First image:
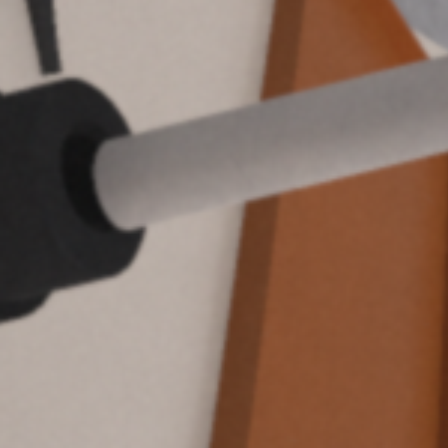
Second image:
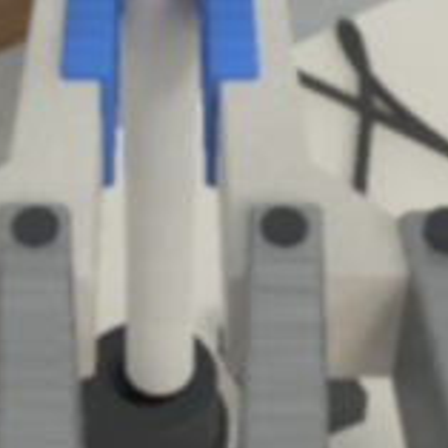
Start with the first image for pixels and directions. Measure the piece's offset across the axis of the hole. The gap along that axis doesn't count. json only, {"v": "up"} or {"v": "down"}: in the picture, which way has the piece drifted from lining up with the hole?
{"v": "down"}
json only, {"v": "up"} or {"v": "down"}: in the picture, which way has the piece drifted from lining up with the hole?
{"v": "down"}
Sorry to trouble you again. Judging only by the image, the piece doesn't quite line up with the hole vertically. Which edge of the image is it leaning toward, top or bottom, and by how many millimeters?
Bottom, 2 mm
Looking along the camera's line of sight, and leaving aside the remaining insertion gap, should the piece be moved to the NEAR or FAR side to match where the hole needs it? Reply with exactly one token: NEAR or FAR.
NEAR
